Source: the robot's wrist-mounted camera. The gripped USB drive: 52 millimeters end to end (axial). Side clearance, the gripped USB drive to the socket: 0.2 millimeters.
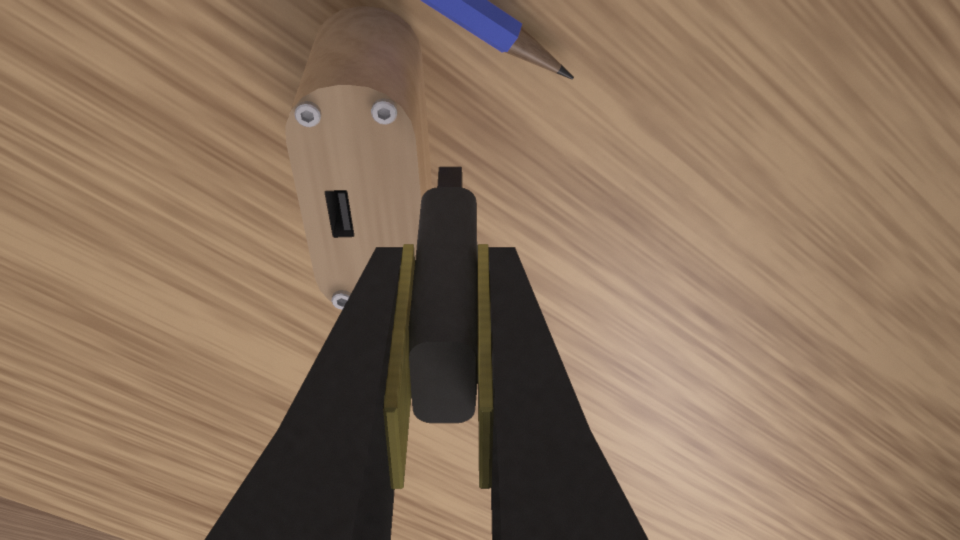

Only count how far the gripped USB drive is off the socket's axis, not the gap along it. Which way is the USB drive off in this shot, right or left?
It's off to the right.
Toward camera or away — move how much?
15.1 mm away from the camera.
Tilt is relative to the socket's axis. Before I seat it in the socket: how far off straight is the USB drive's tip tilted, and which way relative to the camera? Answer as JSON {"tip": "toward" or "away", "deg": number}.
{"tip": "away", "deg": 3}
